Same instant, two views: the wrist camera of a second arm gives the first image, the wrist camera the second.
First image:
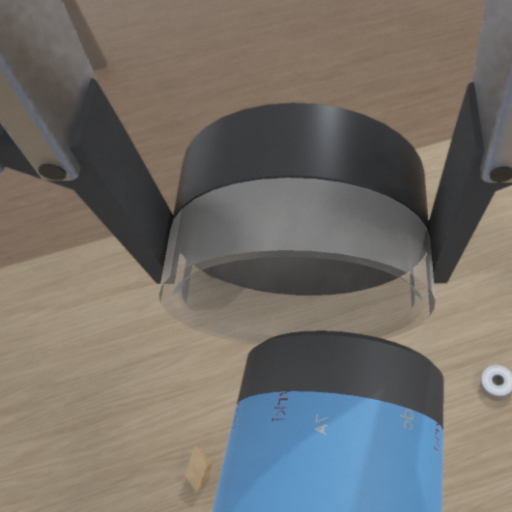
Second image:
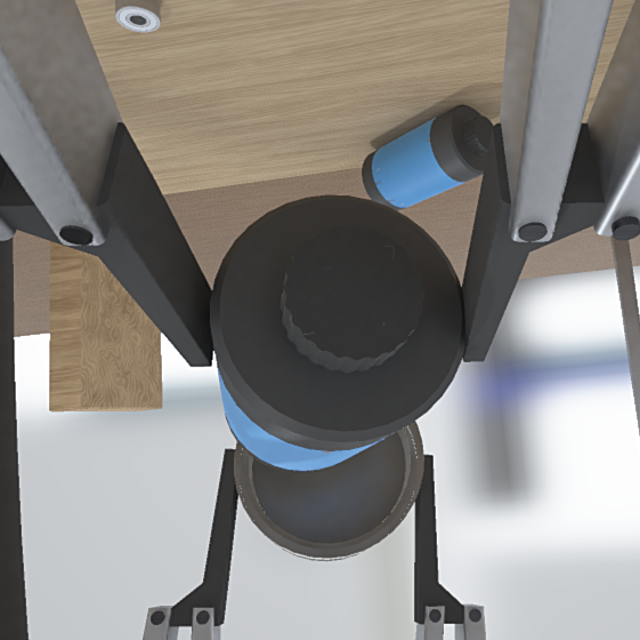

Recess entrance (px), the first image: (300, 310)
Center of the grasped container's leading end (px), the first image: (345, 367)
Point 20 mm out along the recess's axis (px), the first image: (296, 386)
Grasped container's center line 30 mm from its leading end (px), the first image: (332, 478)
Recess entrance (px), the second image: (331, 457)
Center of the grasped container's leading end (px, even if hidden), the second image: (302, 395)
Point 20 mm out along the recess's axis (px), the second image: (332, 447)
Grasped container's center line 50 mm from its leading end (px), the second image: (317, 366)
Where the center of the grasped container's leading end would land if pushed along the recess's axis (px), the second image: (303, 402)
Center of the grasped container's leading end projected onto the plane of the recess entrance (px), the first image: (345, 334)
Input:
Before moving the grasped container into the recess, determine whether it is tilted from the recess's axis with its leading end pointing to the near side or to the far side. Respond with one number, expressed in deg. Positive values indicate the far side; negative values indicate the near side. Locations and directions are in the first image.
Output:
4.7
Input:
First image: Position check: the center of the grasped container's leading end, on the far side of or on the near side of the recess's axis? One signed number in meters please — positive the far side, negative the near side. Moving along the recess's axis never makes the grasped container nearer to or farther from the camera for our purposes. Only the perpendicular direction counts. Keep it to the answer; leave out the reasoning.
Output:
0.020
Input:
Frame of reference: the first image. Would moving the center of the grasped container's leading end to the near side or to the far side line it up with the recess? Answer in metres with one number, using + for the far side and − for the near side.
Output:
-0.020
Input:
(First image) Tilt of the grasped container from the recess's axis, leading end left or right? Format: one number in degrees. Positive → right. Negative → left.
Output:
6.8
